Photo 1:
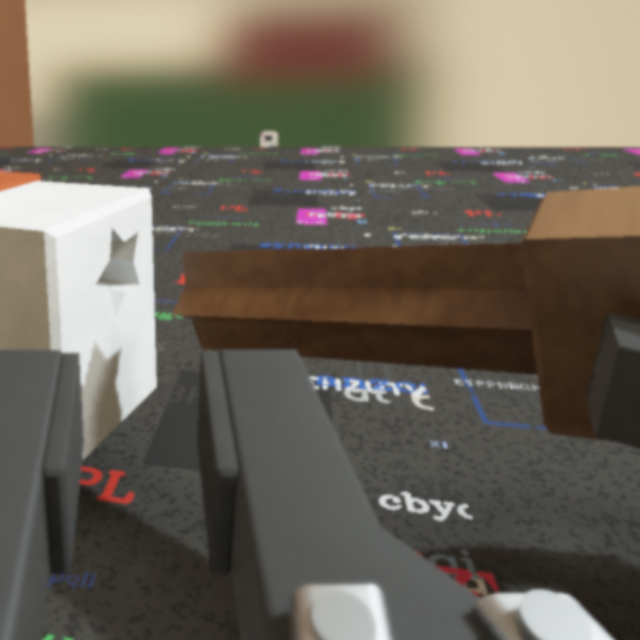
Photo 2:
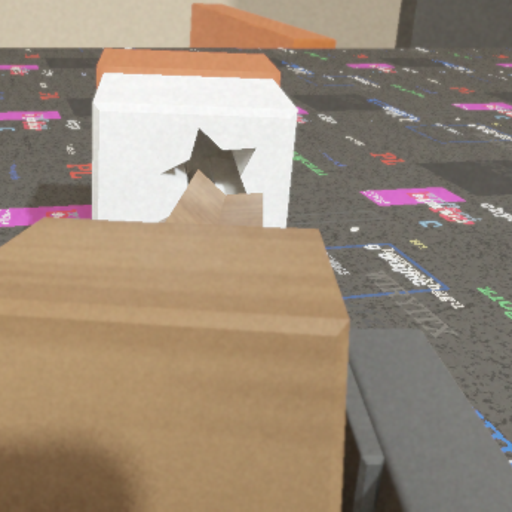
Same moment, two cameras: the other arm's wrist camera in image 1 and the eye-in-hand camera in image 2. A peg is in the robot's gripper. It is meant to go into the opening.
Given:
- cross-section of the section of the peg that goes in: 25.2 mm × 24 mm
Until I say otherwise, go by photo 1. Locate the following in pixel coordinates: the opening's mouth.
(121, 269)
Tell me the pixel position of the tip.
(200, 295)
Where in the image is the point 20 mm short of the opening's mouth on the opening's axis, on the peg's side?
(190, 277)
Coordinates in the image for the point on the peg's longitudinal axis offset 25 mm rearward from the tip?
(292, 297)
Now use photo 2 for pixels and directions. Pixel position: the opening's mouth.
(212, 175)
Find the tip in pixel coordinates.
(215, 224)
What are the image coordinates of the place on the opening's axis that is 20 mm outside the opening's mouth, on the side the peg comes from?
(218, 203)
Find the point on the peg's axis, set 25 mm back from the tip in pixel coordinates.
(206, 252)
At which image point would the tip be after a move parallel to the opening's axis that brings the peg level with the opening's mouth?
(208, 189)
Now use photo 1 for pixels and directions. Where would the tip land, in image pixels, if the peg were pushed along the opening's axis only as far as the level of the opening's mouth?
(120, 284)
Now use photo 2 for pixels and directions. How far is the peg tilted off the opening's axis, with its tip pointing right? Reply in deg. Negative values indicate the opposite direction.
6
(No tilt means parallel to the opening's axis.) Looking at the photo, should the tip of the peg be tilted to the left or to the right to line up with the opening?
To the left.
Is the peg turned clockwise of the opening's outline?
No.
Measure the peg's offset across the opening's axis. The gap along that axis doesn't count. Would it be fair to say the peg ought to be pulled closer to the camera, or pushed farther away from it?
pulled
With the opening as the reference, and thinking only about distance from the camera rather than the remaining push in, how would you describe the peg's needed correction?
Closer to the camera
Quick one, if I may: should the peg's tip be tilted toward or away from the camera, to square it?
Toward
